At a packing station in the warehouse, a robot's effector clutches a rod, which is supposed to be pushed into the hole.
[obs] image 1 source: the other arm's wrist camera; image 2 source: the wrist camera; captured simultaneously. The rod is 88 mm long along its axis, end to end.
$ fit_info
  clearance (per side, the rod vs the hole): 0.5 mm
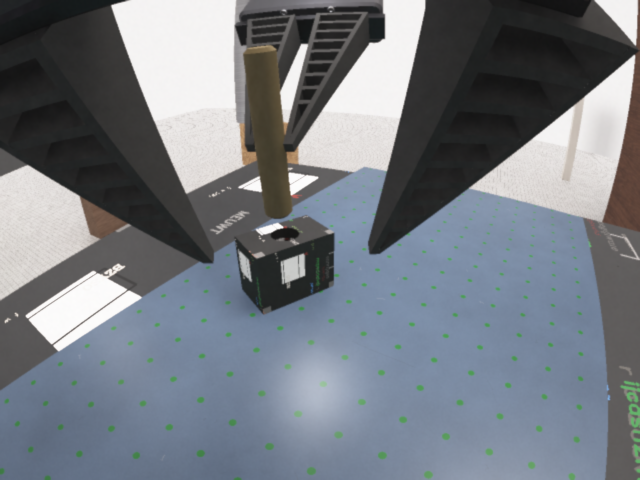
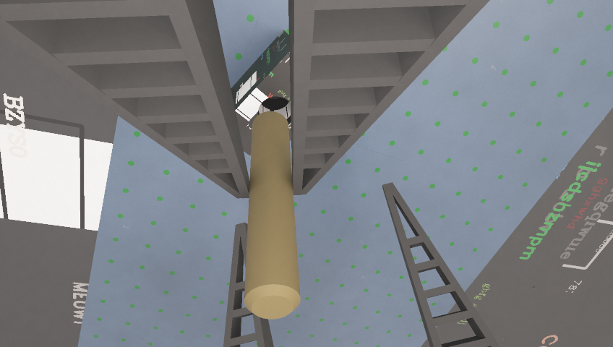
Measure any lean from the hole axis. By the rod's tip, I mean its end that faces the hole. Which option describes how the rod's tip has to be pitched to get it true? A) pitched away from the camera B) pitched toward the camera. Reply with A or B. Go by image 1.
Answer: B
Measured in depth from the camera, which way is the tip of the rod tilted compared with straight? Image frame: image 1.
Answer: Away from the camera
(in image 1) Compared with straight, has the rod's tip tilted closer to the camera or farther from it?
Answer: Farther from the camera.
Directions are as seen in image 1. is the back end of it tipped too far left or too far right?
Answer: left
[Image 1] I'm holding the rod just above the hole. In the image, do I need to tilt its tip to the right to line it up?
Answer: No
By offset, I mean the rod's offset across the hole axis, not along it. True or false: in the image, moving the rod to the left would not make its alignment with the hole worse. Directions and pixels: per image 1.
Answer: False
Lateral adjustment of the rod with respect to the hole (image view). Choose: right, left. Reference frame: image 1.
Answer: Right
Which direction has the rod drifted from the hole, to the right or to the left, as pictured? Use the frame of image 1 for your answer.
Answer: It has drifted to the left.
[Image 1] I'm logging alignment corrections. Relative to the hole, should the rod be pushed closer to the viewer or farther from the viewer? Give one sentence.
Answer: It should be pushed closer to the viewer.
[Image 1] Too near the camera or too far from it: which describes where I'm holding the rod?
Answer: Too far from it.
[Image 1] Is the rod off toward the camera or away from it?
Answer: away
